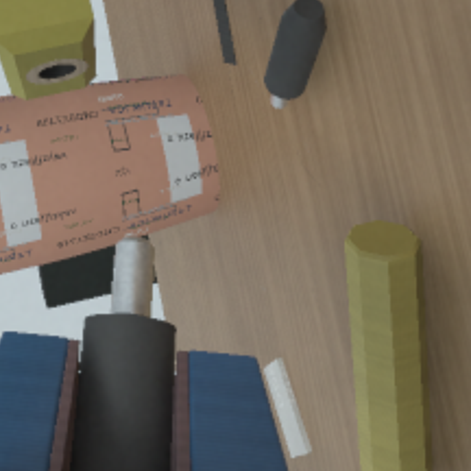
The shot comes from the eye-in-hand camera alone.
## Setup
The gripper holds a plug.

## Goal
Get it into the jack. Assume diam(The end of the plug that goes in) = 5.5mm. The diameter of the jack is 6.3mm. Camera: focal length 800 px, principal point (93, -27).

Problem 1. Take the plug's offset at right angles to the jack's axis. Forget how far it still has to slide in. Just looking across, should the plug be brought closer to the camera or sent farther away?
farther away

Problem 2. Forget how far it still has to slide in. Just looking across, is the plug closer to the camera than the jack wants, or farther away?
closer

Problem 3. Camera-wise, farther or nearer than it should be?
Nearer

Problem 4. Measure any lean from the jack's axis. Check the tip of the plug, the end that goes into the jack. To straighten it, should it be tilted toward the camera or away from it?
Toward the camera

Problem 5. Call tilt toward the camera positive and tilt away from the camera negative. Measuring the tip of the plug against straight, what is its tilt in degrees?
-9°

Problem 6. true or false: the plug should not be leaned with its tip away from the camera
true

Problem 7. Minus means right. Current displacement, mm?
-6 mm

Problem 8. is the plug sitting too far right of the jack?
yes

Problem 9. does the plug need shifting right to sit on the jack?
no

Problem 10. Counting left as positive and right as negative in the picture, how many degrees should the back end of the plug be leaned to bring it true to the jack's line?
-17°
